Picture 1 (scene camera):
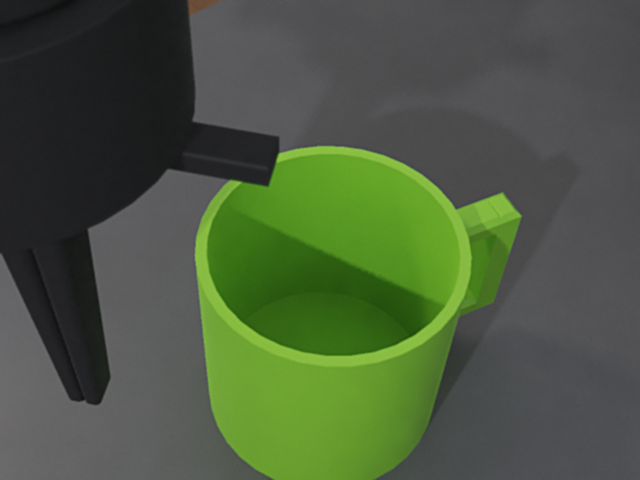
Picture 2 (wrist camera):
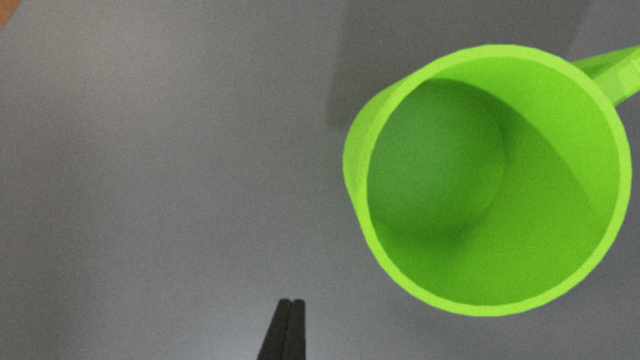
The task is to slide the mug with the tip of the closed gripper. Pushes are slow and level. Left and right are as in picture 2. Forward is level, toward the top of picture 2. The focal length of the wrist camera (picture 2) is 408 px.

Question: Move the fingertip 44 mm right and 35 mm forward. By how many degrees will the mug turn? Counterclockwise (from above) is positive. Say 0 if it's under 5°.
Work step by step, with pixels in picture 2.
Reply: The push goes from (292, 310) to (407, 224).
In picture 2, it goes mostly right.
The center of mass is at (456, 161). Projected to the push's height, it's at (481, 168).
The push's line passes through the center of mass.
Pushing right, through the center of mass, slides it with almost no turn.
Answer: 0

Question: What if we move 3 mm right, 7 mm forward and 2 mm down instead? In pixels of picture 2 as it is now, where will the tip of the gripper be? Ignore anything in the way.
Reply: (301, 290)

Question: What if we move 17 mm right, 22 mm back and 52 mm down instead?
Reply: (332, 305)

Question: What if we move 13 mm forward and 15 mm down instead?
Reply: (294, 265)

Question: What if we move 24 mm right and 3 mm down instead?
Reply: (352, 307)

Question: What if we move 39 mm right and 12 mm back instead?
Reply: (391, 339)

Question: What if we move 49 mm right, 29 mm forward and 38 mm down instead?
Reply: (400, 215)

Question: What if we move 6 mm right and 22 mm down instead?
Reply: (310, 288)

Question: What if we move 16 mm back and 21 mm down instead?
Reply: (296, 322)
